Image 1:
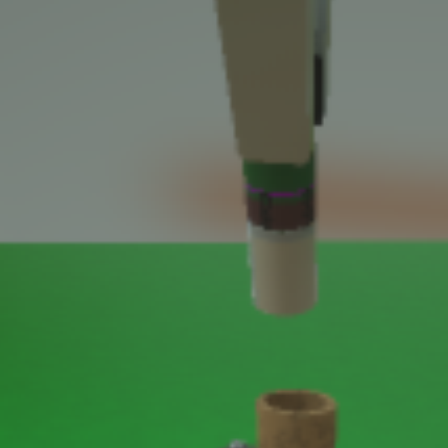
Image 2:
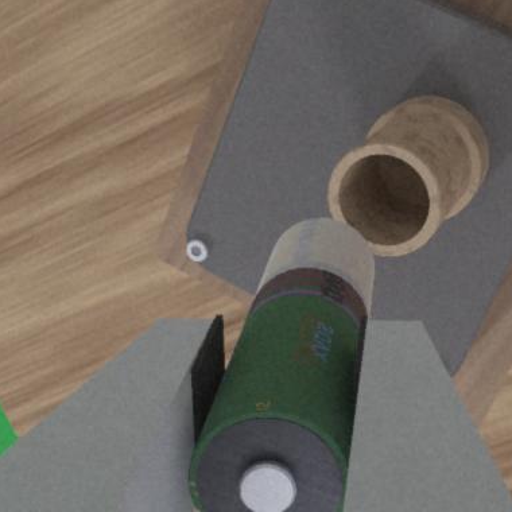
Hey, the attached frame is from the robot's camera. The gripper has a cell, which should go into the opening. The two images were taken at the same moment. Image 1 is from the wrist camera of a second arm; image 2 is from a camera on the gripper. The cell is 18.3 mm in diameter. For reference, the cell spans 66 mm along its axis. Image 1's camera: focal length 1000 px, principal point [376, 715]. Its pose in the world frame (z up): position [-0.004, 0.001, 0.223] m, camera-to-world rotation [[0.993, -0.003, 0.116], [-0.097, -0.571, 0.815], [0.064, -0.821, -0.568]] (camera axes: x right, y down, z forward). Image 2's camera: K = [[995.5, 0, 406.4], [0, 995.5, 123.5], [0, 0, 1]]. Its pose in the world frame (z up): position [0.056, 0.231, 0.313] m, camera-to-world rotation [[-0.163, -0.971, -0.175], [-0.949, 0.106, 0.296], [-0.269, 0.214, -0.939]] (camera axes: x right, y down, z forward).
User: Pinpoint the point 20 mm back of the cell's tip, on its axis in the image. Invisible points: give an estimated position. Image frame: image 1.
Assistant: [282, 228]
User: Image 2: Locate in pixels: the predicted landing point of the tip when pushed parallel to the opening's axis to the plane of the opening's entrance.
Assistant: [369, 219]
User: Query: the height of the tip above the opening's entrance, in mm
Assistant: 27.0 mm
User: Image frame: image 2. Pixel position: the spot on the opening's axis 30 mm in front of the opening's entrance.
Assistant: [332, 250]
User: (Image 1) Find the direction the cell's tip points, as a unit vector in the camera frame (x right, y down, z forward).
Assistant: [-0.03, 0.65, 0.76]
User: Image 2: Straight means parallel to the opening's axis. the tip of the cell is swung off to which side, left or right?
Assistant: left
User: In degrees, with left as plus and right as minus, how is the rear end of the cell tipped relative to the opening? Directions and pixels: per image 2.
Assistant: -15°
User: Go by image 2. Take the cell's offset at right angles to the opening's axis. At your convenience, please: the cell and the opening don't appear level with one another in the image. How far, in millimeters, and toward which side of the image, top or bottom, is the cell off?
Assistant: Toward the bottom, 4.3 mm
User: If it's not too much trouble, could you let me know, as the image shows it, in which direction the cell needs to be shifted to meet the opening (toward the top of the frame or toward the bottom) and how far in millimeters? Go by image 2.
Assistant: Toward the top of the frame, 4.3 mm
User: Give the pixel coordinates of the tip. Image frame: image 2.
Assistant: [322, 266]
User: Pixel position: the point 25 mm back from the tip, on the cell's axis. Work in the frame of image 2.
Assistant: [307, 328]
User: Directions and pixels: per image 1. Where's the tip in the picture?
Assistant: [285, 300]
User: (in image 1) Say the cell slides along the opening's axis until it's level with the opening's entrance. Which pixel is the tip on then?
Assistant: [284, 396]
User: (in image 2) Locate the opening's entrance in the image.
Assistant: [383, 200]
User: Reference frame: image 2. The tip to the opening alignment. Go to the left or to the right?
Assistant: right
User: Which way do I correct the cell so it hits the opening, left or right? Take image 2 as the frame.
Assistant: right
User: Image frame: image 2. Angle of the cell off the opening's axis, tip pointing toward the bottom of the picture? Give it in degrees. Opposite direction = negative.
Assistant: -1
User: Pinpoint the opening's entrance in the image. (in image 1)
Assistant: [297, 401]
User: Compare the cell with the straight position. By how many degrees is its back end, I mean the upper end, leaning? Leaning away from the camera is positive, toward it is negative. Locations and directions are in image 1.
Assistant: -15°
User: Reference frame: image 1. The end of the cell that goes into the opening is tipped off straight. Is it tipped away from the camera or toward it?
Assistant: away
